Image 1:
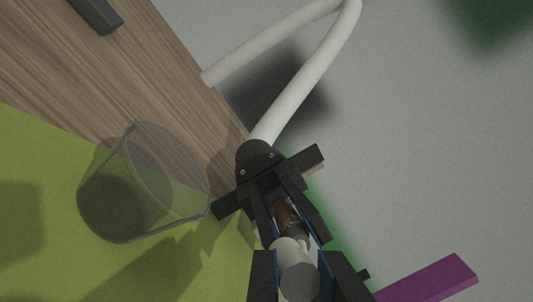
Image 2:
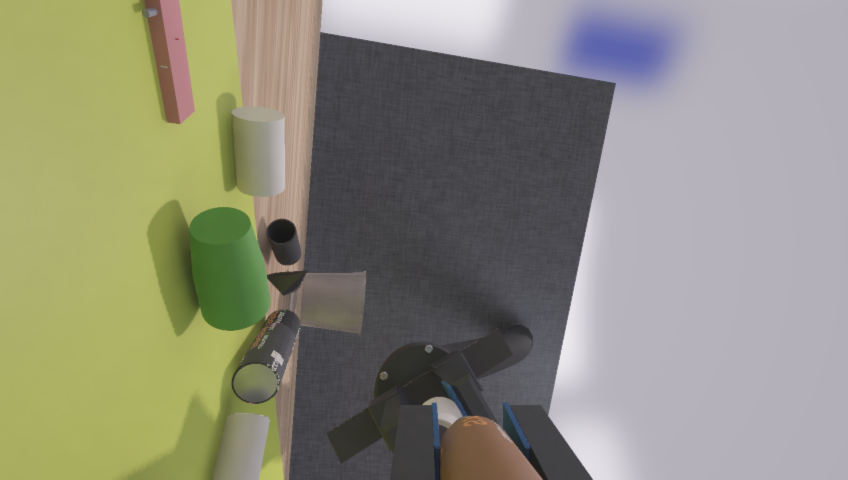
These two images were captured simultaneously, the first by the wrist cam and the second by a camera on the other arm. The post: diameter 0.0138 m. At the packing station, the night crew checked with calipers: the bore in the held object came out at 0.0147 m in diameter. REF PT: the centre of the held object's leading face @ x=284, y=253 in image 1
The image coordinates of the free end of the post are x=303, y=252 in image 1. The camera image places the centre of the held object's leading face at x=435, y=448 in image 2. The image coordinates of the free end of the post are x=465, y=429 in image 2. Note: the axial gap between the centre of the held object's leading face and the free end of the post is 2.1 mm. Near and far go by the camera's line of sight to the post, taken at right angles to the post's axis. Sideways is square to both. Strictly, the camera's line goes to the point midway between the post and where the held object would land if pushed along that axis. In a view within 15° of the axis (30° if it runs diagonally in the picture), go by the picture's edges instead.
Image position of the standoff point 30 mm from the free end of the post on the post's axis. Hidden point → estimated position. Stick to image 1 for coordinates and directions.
x=318, y=281

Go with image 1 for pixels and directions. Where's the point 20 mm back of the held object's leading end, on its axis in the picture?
x=294, y=271

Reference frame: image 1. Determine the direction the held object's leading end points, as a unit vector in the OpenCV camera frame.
[-0.17, -0.03, 0.99]

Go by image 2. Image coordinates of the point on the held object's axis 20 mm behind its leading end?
x=438, y=429

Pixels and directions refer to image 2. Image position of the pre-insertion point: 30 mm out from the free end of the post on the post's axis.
x=457, y=410

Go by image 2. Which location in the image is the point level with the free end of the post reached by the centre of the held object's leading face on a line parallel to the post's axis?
x=435, y=450

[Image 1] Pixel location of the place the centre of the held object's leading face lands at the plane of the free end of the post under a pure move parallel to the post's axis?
x=283, y=252

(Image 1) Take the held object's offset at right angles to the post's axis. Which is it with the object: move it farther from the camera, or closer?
Move it farther from the camera, 4.7 mm.

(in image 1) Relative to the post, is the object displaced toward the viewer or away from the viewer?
Toward the viewer

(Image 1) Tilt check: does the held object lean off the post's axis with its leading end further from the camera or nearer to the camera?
nearer

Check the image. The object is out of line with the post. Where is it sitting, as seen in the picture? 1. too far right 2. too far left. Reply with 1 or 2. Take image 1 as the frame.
2

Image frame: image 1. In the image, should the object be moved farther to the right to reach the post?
Yes
